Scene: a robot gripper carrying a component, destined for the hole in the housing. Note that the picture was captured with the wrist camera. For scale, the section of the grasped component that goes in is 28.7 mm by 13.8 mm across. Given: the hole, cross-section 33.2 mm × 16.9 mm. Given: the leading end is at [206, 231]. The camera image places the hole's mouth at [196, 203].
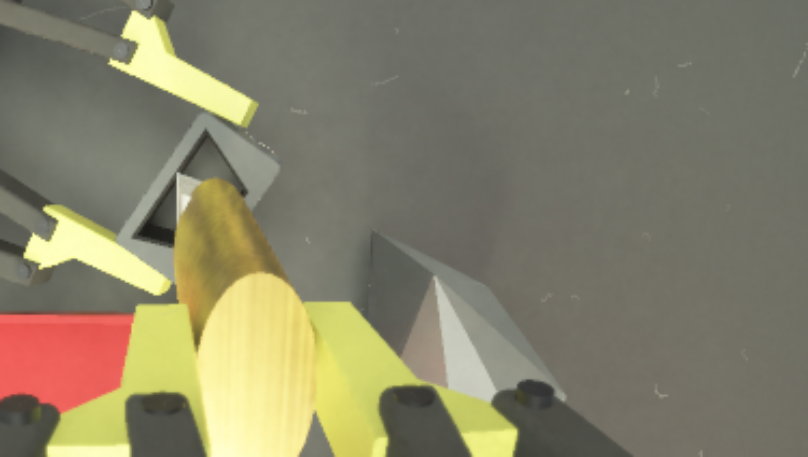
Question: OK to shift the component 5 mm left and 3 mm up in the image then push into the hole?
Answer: No. Swing the component's back end 10 degrees left and 5 degrees up in the image, pivoting on its leading end. Roll it 34 degrees clockwise, as seen from its back end. Then make that move, and push it straight in.
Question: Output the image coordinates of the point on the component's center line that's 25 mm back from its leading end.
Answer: [216, 262]
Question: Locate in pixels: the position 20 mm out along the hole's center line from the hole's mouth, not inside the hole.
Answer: [188, 214]
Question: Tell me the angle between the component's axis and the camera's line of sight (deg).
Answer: 16
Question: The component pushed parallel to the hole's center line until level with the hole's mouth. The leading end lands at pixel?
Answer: [214, 215]
